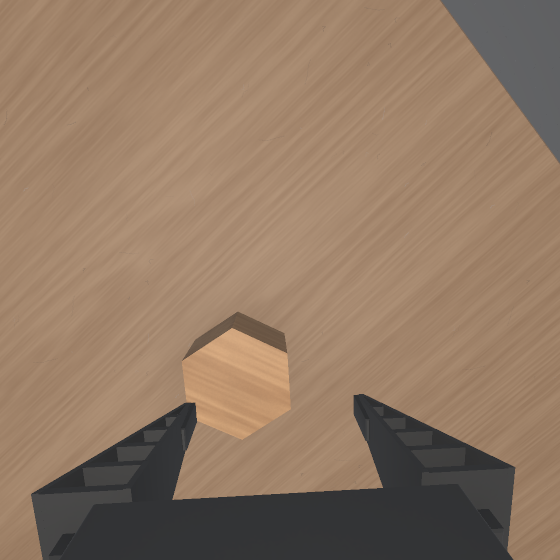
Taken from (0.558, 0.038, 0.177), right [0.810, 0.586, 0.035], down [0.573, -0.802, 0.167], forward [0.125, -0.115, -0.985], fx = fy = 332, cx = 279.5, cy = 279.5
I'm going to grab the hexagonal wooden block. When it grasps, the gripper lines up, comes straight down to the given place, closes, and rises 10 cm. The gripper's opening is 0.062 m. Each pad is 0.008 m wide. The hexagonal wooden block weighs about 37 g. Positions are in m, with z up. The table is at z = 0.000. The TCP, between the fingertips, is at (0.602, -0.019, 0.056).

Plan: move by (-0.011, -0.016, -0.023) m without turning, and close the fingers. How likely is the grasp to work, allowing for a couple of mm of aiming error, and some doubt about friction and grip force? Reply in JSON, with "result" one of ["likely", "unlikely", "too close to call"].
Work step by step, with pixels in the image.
Open fingertips: (168, 396) and (301, 390)
Their height above the table: 0.033 m
Way in: clear.
Between the pads: nothing. They close 0.003 m short of it.
Answer: {"result": "unlikely"}

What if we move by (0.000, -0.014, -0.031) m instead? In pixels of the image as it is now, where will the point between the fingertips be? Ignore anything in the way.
(257, 396)

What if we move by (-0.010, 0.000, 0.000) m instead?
(255, 395)

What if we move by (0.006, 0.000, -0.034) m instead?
(282, 376)

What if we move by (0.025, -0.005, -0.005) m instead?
(316, 442)

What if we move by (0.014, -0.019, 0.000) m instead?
(274, 461)

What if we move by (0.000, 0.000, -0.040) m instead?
(273, 365)

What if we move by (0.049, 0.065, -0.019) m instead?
(449, 333)
